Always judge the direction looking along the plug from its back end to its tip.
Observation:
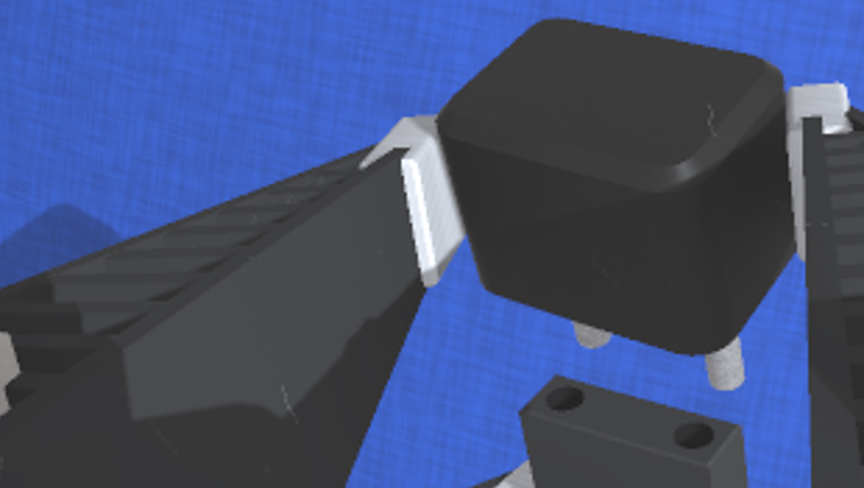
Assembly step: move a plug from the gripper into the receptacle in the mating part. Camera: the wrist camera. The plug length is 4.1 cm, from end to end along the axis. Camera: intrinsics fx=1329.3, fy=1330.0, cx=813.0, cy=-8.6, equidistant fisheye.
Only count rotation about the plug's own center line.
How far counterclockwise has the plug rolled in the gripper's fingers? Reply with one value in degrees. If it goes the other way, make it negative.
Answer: -27
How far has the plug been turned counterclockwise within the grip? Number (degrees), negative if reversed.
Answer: -27
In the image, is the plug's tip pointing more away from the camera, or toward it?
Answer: away
